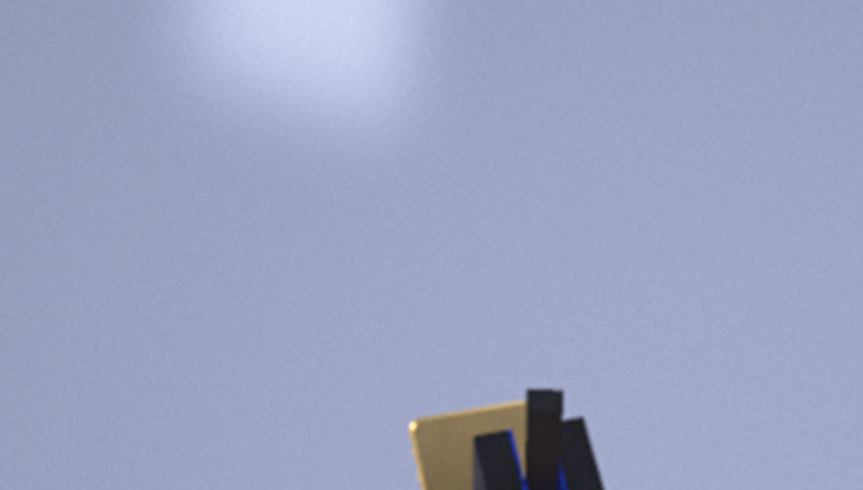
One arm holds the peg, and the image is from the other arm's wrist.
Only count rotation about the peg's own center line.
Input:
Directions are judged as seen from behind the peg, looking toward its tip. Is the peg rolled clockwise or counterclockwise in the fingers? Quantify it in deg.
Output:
counterclockwise, 14°
